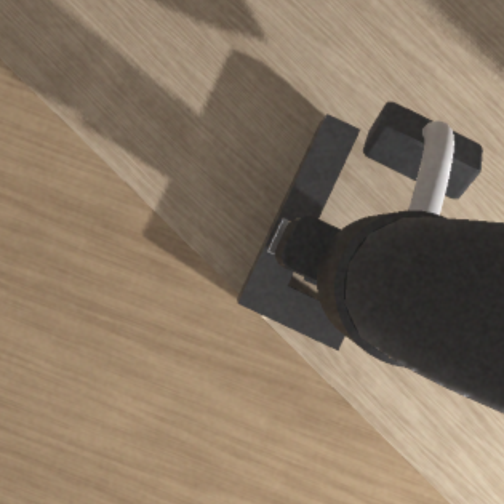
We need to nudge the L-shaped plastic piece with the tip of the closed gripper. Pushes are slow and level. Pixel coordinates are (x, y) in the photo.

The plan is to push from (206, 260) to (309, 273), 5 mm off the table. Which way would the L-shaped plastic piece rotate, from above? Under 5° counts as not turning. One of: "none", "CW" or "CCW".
CCW
